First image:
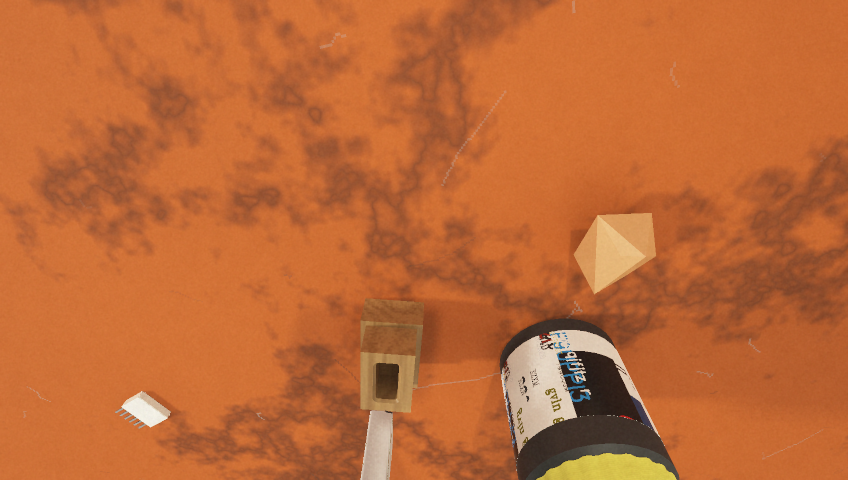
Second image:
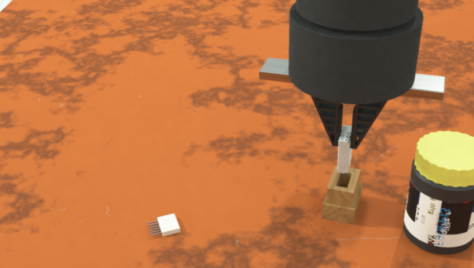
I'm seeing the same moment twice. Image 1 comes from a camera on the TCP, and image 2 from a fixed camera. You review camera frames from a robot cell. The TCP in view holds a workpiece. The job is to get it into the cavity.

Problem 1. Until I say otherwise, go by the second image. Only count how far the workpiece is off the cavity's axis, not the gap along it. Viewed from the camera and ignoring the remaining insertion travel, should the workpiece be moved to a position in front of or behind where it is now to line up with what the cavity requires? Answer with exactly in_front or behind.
behind
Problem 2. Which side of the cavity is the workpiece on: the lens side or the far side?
the lens side
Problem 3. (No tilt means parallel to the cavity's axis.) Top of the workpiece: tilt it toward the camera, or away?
Away
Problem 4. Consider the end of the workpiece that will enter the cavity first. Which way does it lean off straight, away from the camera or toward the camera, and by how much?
Away from the camera, 7°
